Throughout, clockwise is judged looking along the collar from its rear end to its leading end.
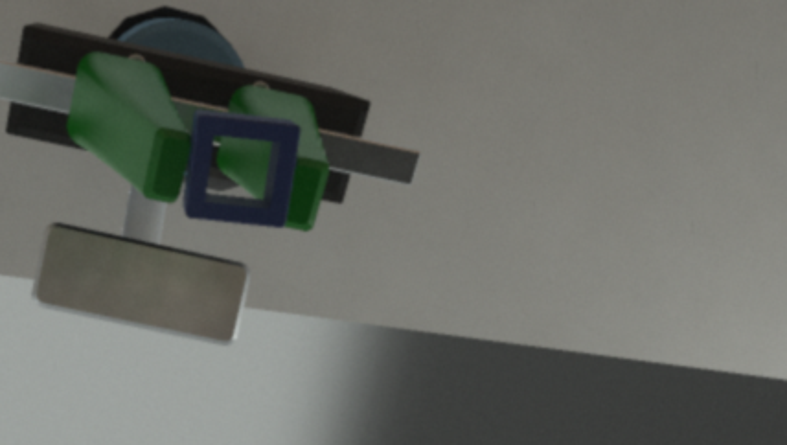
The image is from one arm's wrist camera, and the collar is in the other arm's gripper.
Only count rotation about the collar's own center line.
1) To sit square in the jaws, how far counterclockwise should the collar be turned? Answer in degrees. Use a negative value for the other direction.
6
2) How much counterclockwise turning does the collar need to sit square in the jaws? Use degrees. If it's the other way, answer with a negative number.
6
